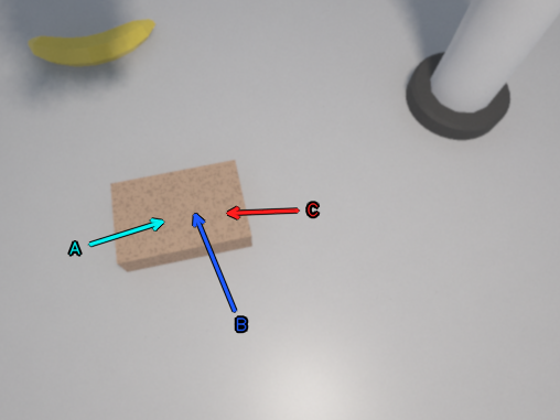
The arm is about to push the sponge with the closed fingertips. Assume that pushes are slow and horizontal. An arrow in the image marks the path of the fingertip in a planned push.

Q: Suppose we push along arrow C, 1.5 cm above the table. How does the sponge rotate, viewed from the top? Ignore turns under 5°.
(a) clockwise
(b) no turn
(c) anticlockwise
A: b
